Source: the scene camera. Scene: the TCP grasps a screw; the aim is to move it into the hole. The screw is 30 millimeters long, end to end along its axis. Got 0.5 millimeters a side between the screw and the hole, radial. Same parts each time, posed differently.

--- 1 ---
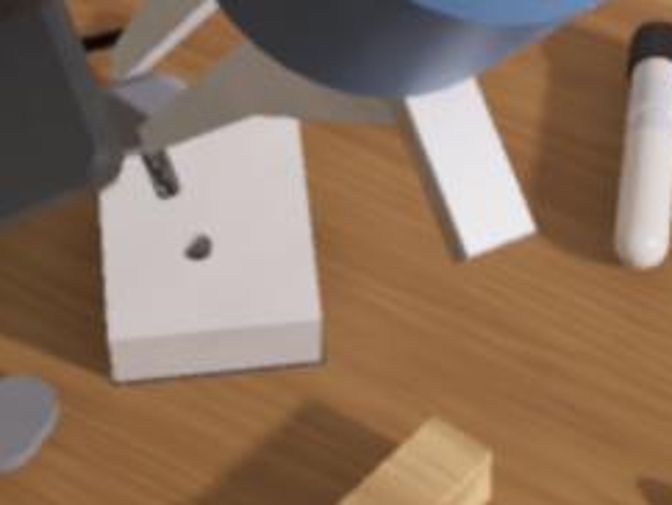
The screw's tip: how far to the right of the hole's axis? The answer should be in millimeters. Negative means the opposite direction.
-4.7
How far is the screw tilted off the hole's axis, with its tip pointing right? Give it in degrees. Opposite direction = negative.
13
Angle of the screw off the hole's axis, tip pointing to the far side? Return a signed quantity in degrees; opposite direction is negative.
-25
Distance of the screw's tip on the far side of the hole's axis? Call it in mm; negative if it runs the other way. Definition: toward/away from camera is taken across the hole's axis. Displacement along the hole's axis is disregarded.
8.2
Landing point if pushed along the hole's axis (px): (172, 217)
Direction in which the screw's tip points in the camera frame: [0.25, 0.80, 0.54]

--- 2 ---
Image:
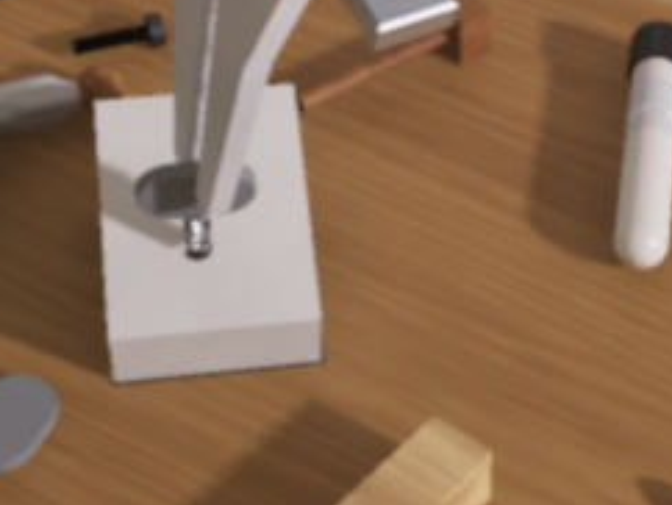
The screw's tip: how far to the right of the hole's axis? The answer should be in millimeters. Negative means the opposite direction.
0.1
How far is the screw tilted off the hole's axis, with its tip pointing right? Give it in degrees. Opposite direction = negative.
-2
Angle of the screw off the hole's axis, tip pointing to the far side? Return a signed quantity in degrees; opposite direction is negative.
0
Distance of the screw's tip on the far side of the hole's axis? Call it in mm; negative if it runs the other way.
-0.2
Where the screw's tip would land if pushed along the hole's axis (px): (197, 248)
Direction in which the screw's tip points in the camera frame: [-0.08, 0.56, 0.83]

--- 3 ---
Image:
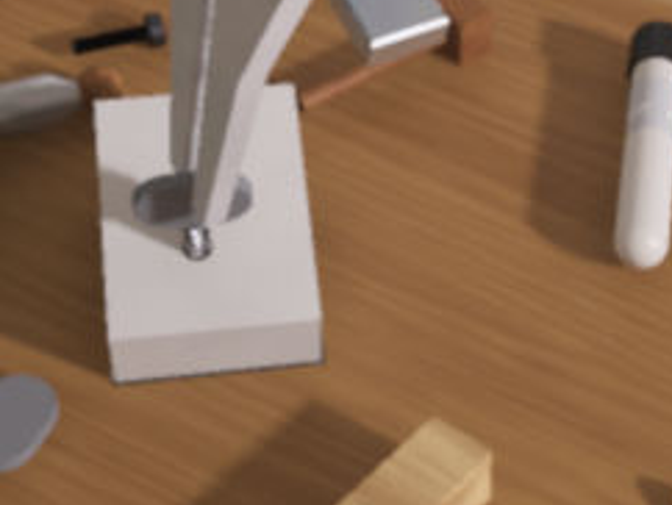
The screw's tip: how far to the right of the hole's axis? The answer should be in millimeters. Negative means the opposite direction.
0.0
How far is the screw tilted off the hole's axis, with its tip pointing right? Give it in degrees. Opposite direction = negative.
0
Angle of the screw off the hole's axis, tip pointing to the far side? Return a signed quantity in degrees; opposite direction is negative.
0
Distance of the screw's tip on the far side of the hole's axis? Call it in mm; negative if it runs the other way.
0.0
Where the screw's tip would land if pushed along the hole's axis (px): (197, 247)
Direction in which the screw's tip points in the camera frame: [-0.04, 0.55, 0.84]

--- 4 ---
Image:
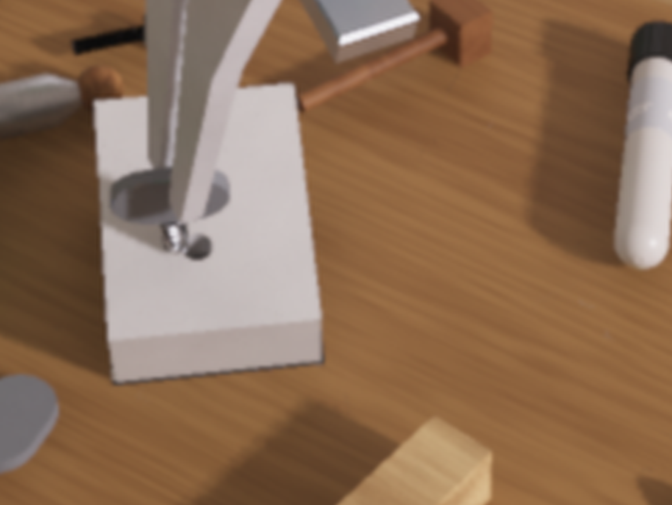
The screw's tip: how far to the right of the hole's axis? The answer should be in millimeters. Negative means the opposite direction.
-4.6
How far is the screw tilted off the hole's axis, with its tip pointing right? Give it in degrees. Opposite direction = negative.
0
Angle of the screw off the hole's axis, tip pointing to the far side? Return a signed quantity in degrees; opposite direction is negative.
0
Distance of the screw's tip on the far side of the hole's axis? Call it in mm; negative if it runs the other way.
0.9
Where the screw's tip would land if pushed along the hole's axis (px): (176, 246)
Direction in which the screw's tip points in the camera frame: [-0.04, 0.54, 0.84]

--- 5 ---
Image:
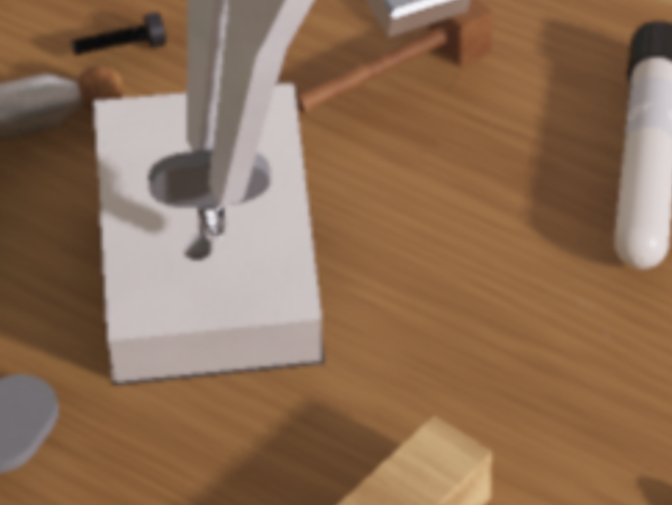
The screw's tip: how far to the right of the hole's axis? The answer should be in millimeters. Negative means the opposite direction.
3.6
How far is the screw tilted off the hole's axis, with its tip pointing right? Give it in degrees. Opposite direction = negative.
-1
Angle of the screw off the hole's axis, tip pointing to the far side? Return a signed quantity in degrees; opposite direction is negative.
0
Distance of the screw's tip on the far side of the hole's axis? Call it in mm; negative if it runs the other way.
-1.4
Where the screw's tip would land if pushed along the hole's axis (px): (214, 251)
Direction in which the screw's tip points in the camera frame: [-0.06, 0.55, 0.83]

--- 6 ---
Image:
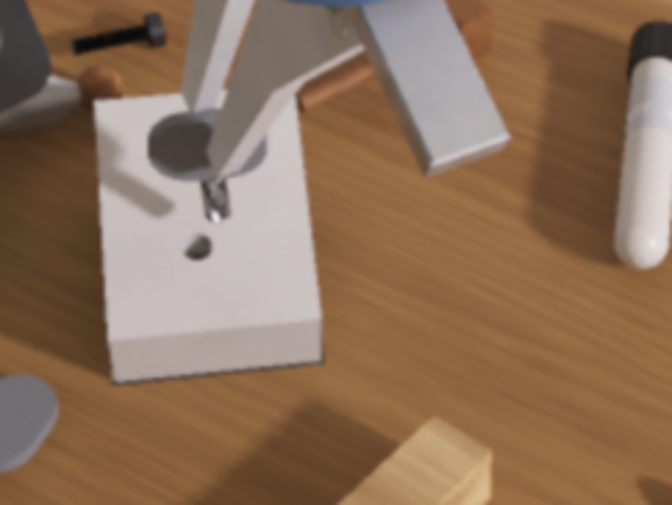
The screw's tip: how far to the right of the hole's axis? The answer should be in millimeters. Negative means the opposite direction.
5.2
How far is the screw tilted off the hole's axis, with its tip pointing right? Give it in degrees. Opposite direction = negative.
3
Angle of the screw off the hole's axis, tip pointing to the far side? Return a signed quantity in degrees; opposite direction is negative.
-15
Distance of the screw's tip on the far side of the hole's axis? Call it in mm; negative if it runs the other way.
2.3
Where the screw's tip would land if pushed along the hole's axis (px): (220, 235)
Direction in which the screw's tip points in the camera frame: [0.04, 0.73, 0.68]

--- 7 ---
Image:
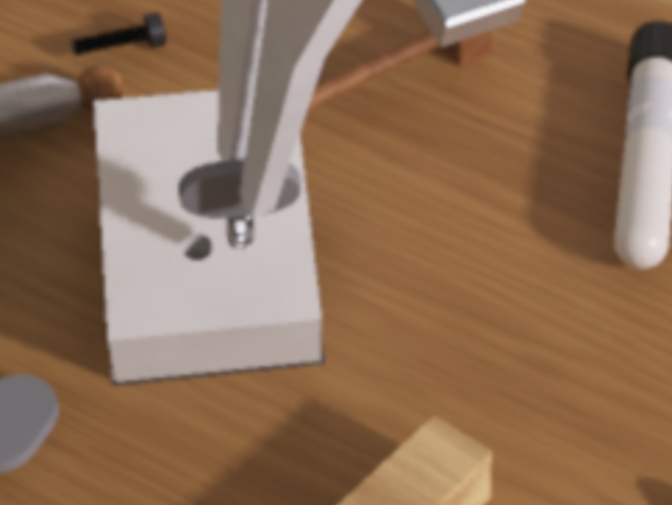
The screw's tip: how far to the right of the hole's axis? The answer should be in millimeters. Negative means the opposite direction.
9.5
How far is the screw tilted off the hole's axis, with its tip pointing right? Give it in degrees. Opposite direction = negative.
-1
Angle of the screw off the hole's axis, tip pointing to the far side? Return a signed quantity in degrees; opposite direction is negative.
-1
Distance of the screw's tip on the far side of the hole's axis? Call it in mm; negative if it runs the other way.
-4.6
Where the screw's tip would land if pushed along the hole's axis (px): (242, 261)
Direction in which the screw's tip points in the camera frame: [-0.07, 0.56, 0.83]

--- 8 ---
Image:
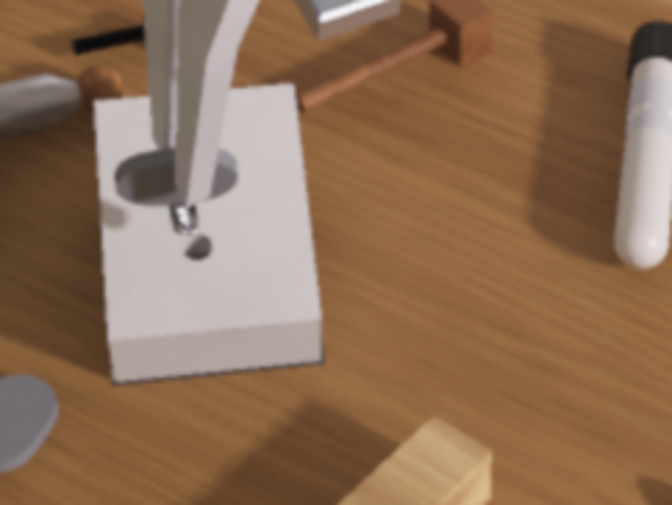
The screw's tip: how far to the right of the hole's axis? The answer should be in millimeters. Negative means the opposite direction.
-2.0
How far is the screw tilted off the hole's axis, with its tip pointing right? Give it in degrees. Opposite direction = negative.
2
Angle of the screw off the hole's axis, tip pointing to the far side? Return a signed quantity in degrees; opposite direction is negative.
1
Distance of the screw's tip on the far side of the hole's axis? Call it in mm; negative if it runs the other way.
-0.9
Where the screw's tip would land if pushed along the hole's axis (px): (188, 251)
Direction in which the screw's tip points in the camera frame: [-0.01, 0.53, 0.85]
